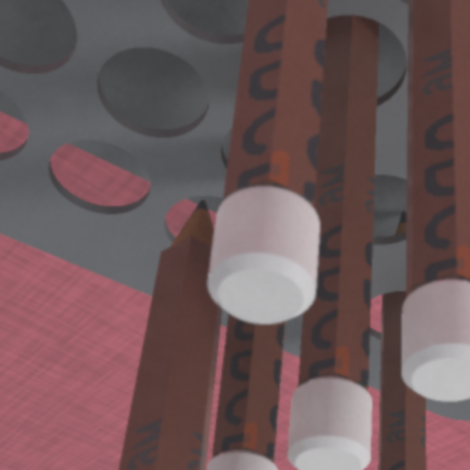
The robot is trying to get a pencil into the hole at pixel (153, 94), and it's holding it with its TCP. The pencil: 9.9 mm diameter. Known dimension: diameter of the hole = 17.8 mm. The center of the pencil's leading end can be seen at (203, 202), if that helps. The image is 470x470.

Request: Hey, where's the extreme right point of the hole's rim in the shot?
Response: (208, 107)
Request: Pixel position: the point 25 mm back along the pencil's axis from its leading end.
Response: (188, 298)
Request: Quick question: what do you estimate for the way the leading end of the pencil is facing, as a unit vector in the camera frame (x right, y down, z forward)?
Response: [0.00, -0.70, 0.72]
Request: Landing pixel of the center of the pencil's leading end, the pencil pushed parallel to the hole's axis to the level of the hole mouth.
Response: (216, 107)
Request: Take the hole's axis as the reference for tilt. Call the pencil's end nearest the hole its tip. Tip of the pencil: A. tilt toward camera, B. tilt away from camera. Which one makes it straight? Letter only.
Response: A
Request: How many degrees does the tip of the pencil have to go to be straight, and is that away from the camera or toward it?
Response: 17.1°, toward the camera
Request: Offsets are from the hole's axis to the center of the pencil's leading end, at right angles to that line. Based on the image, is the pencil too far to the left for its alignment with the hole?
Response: No
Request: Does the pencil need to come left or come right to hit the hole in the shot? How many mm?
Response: Left, 10 mm
